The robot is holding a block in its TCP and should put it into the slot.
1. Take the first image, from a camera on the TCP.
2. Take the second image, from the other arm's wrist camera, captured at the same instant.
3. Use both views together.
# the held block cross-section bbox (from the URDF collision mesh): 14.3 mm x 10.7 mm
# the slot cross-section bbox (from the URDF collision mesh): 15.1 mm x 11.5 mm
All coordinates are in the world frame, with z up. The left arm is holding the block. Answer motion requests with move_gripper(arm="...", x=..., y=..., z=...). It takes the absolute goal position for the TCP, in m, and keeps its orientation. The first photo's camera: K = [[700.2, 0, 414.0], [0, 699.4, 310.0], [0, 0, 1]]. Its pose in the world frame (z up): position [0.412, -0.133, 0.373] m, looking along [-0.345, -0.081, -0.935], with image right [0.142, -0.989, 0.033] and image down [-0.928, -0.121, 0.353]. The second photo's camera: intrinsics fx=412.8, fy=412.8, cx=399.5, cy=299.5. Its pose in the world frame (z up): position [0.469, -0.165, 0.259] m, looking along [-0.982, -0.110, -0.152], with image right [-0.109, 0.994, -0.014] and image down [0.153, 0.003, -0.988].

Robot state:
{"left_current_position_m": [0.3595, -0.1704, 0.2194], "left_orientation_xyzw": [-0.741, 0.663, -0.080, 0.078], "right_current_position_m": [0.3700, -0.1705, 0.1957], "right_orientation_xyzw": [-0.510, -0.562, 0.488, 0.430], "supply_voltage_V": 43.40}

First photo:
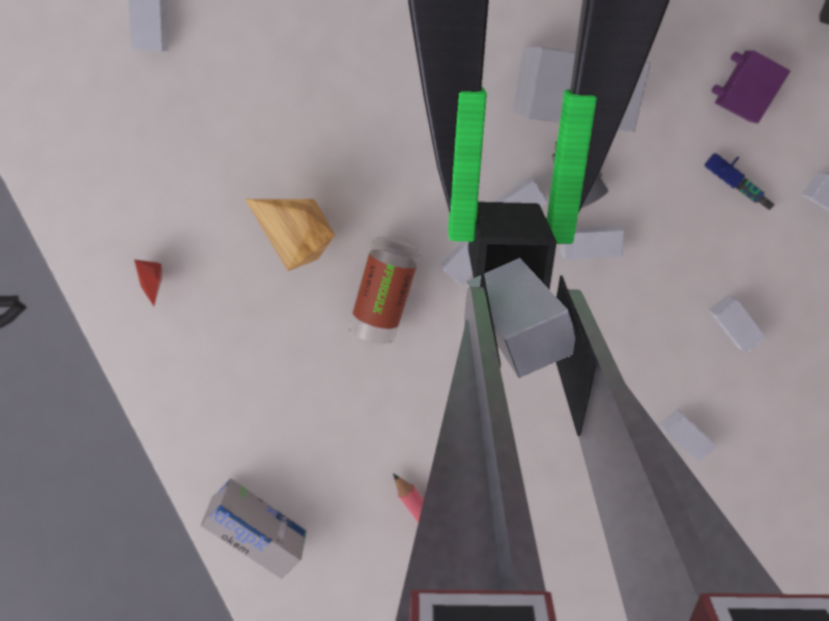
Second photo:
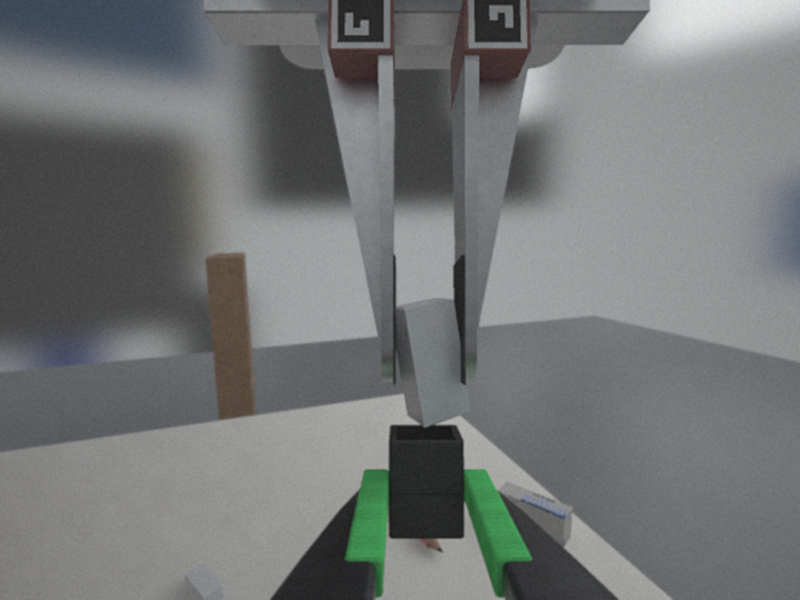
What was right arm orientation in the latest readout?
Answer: [-0.510, -0.562, 0.488, 0.430]
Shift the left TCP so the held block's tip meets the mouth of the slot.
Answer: move_gripper(arm="left", x=0.3647, y=-0.1740, z=0.2165)
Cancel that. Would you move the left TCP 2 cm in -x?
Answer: move_gripper(arm="left", x=0.3395, y=-0.1704, z=0.2194)
